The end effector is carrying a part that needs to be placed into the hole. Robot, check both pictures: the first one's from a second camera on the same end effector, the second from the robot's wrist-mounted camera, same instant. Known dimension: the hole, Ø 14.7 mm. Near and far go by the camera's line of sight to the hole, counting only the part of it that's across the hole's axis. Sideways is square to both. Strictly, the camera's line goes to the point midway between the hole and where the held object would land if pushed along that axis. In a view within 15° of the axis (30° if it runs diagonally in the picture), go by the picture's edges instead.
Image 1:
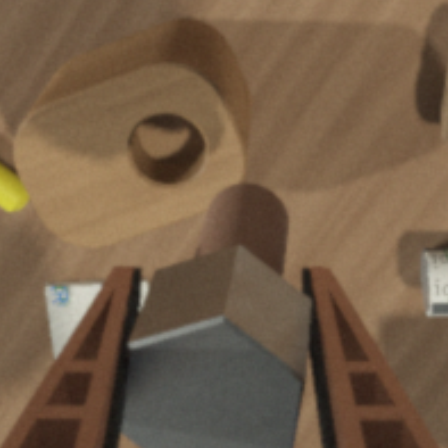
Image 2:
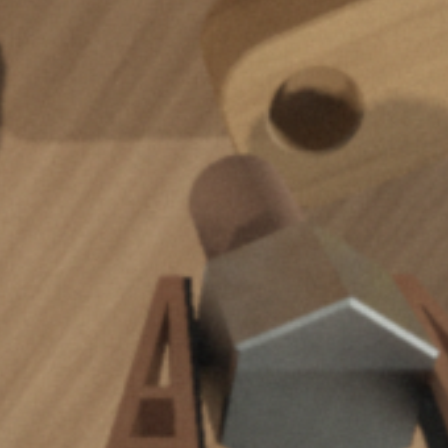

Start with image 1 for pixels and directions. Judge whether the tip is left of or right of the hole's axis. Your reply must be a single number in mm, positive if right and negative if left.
16.2
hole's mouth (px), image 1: [168, 150]
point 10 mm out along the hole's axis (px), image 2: [328, 139]

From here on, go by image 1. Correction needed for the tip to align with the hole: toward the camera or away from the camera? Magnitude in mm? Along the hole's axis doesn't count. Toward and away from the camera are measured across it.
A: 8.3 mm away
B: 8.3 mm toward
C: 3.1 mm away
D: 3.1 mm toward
C
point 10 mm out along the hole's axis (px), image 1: [161, 174]
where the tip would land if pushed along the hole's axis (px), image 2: [212, 118]
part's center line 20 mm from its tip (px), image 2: [267, 266]
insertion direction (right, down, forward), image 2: [-0.03, -0.44, 0.90]
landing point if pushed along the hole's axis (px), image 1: [253, 151]
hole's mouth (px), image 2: [314, 112]

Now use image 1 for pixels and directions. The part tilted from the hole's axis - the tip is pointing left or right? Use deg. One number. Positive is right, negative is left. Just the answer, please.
4

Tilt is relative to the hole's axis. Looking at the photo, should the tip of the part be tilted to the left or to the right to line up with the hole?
To the left.
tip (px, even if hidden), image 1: [248, 215]
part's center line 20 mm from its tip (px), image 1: [234, 283]
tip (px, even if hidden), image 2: [234, 191]
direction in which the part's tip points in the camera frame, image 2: [-0.10, -0.44, 0.89]
